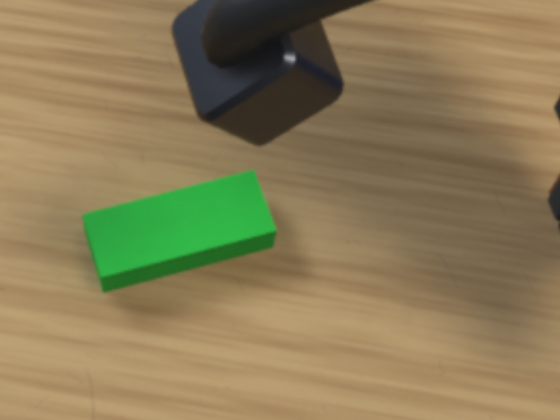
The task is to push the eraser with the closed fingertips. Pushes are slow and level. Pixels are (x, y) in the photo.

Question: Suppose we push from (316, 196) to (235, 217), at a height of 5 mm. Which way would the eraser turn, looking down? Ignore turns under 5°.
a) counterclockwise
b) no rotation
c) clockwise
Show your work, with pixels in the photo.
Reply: In the photo, it goes mostly left.
The center of mass is at (178, 231).
The push's line passes through the center of mass.
Pushing left, through the center of mass, slides it with almost no turn.
Answer: b
